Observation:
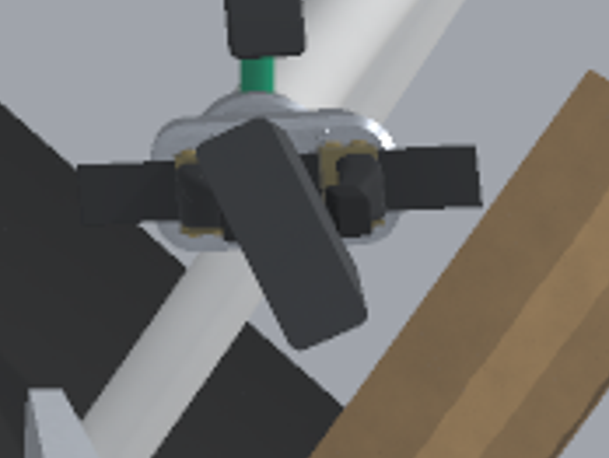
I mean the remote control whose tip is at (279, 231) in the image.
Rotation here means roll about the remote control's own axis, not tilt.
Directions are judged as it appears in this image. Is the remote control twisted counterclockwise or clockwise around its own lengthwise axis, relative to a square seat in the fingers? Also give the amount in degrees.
counterclockwise, 22°
